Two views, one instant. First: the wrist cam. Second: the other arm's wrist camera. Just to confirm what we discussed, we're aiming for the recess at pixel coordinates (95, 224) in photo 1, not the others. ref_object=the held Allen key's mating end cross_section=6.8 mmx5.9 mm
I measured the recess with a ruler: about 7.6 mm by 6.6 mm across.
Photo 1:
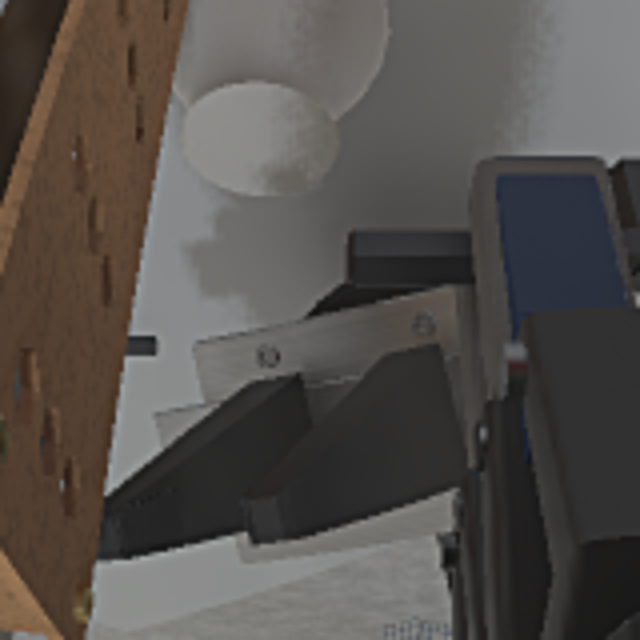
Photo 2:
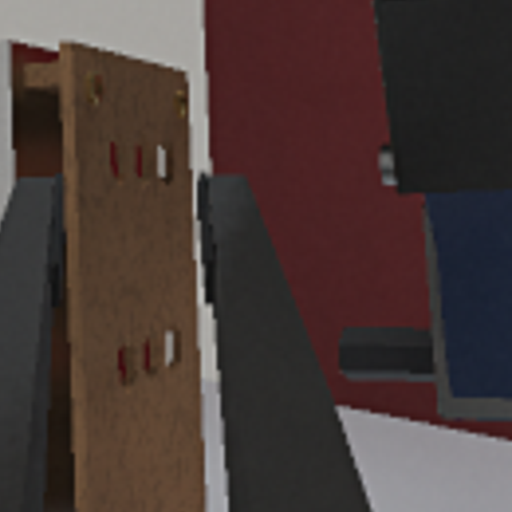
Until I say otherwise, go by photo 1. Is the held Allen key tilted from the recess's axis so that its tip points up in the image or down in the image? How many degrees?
1 deg up
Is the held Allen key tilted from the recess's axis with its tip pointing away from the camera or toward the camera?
toward
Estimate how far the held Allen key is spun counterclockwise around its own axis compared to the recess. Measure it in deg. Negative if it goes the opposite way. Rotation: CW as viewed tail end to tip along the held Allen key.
6
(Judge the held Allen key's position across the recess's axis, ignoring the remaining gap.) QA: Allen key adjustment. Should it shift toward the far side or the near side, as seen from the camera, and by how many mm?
Near side, 2 mm
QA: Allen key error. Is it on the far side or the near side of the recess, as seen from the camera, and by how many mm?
Far side, 2 mm
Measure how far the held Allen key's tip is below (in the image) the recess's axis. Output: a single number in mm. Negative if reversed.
3
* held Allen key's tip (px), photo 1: [347, 257]
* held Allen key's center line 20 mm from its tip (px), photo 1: [528, 258]
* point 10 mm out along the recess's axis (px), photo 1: [185, 228]
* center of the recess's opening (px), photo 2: [152, 355]
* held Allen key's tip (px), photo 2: [343, 352]
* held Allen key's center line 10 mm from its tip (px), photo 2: [421, 354]
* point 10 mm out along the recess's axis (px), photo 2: [221, 355]
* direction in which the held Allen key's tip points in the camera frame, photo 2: [-0.92, 0.05, 0.39]
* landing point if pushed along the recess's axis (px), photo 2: [143, 352]
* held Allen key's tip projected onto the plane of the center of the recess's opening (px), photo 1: [98, 249]
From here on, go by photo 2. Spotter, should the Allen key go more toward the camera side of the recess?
No
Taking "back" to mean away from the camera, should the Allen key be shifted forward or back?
back
